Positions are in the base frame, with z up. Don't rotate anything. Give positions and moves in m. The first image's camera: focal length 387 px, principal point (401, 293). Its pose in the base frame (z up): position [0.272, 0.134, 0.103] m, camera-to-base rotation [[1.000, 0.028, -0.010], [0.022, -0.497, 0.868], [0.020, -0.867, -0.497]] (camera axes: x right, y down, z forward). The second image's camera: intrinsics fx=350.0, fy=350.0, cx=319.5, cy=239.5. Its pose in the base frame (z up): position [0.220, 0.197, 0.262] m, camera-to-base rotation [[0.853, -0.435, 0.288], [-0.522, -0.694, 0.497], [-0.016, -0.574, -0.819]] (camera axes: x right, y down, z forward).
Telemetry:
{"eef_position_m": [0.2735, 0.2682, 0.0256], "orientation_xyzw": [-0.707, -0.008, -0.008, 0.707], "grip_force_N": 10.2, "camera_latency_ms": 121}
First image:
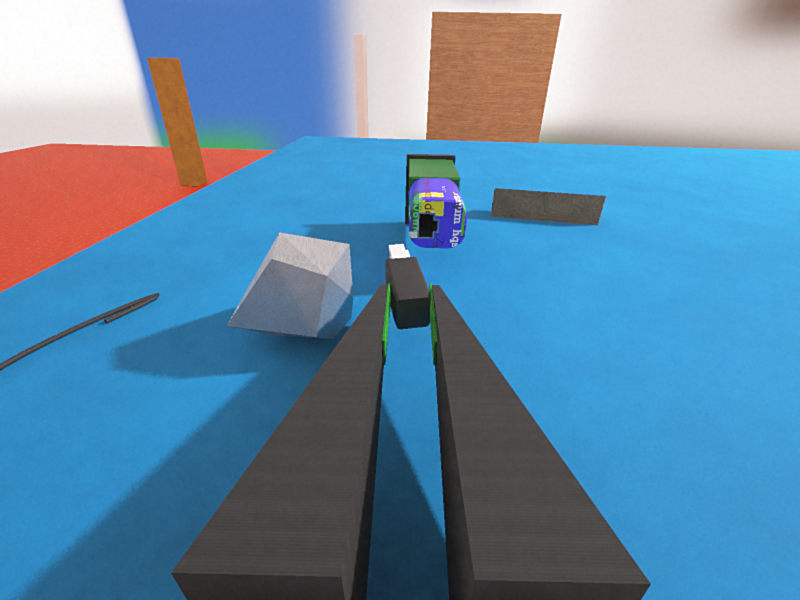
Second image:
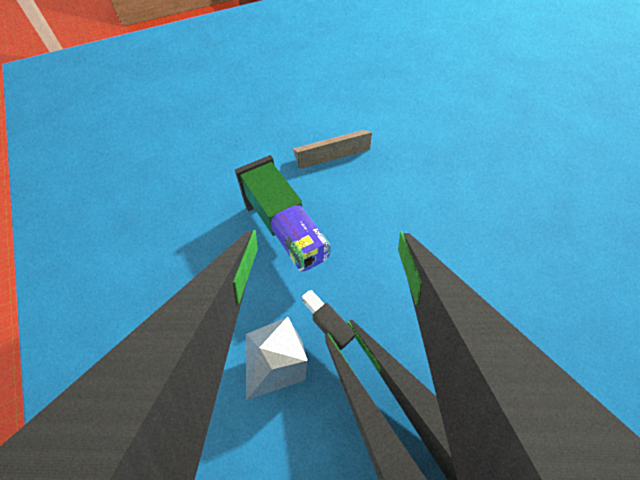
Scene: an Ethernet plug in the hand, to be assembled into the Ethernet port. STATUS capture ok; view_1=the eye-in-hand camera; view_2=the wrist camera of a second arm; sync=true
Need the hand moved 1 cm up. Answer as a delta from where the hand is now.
[0.0000, 0.0000, 0.0100]
